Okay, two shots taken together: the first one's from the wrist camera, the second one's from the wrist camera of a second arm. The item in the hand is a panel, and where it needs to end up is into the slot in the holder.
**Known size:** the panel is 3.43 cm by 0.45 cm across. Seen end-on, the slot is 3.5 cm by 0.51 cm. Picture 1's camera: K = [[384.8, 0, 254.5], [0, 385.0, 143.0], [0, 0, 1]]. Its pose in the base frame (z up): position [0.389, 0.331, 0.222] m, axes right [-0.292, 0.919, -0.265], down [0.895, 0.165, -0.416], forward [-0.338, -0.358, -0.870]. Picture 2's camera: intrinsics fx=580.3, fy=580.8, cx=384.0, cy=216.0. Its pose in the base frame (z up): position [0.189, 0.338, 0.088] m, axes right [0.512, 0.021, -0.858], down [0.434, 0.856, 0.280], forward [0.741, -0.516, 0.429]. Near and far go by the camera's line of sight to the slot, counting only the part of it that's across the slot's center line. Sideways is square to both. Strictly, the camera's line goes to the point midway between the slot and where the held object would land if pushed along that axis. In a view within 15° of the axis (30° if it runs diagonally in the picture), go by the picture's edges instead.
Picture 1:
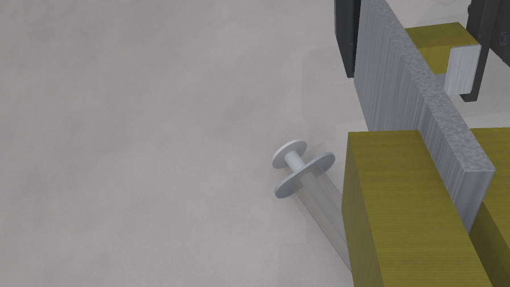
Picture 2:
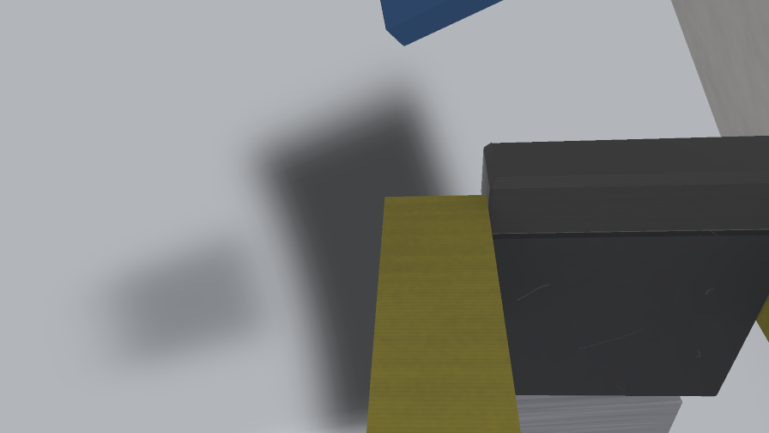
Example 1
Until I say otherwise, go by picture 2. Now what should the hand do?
Turn the panel 4.2° counterclockwise, as seen from its back end. Then guide it straight in.
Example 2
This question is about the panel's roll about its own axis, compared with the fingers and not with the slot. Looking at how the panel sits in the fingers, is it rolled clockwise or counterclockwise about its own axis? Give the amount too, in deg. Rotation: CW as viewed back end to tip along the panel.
0.0°
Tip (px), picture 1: (364, 37)
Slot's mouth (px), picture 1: (360, 28)
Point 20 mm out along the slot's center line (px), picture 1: (371, 53)
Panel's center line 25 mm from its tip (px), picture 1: (378, 72)
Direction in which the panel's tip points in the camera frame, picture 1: [0.05, -0.62, 0.78]
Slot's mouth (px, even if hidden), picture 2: (588, 372)
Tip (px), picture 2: (583, 396)
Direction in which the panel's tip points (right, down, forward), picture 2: [-0.06, -0.77, -0.63]
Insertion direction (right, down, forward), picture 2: [-0.06, -0.77, -0.63]
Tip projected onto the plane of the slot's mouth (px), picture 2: (589, 371)
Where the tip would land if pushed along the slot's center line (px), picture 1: (360, 29)
